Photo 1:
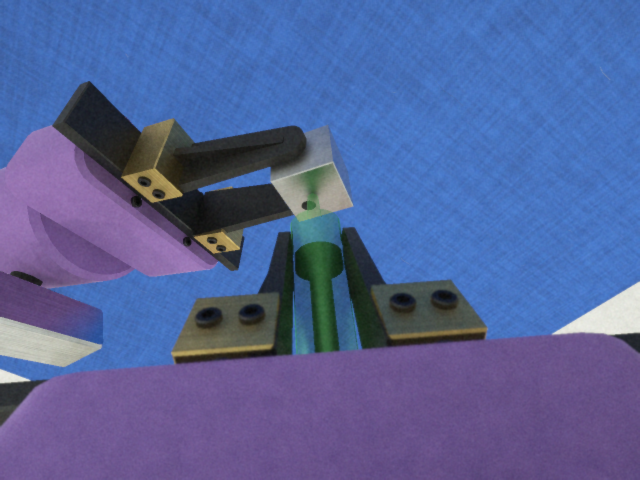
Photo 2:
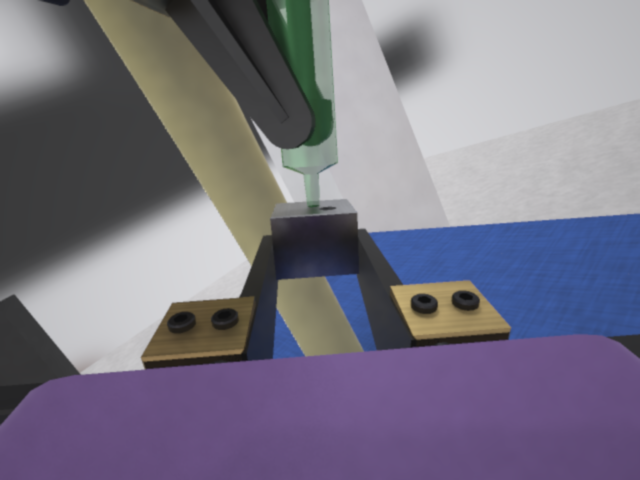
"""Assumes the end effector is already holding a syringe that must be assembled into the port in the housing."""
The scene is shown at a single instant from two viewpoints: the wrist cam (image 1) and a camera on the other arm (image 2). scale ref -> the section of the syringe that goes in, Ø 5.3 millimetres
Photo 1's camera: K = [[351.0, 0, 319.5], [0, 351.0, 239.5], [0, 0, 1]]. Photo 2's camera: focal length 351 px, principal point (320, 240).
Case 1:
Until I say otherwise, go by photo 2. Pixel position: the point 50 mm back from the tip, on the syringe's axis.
(301, 46)
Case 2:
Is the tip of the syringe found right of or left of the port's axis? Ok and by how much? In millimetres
Left, 4.7 mm
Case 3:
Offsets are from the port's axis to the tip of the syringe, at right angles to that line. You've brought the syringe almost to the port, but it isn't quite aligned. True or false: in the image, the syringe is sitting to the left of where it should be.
True
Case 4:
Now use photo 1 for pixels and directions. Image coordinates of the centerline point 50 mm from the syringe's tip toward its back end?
(323, 314)
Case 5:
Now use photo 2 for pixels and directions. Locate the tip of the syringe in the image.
(313, 206)
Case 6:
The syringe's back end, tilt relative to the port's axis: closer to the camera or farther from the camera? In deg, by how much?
Farther, 0.8 degrees
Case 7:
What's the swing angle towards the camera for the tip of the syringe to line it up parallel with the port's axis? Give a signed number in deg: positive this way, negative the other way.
-0.8
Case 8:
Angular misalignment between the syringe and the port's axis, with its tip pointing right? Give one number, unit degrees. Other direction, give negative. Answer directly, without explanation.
0.7
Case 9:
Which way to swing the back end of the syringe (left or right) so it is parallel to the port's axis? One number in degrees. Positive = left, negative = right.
-0.7
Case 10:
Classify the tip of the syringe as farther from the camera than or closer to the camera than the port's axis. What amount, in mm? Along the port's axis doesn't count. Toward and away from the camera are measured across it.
Farther, 3.3 mm
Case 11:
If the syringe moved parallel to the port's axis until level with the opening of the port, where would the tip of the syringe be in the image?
(313, 207)
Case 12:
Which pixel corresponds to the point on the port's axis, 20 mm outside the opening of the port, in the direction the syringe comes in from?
(324, 147)
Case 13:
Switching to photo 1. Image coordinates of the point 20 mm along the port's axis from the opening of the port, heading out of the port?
(311, 245)
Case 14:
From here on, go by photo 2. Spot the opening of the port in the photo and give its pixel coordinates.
(327, 208)
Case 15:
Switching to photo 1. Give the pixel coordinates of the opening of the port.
(308, 205)
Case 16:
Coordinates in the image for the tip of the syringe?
(312, 197)
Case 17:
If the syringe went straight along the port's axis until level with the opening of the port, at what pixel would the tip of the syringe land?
(312, 196)
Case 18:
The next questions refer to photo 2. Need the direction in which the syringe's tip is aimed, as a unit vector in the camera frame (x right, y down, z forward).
[0.07, 0.96, 0.26]
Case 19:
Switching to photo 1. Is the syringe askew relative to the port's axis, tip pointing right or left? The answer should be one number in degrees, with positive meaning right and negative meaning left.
-0.5
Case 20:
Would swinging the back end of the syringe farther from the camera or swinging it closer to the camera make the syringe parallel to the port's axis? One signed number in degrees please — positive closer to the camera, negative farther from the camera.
-0.9
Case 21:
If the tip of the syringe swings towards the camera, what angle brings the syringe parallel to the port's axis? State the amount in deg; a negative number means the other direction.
0.9
